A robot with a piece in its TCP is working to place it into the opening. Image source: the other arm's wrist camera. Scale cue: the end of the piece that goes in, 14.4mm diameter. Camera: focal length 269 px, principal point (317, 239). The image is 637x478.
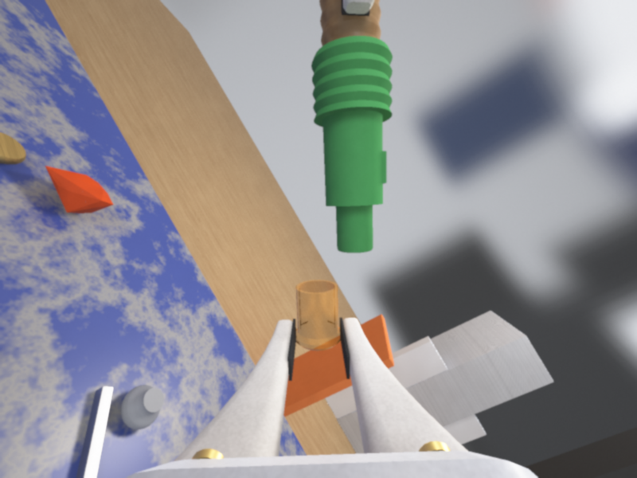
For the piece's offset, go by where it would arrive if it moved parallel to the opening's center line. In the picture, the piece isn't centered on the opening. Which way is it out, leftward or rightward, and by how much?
Rightward, 16 mm
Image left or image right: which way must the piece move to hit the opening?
Image left
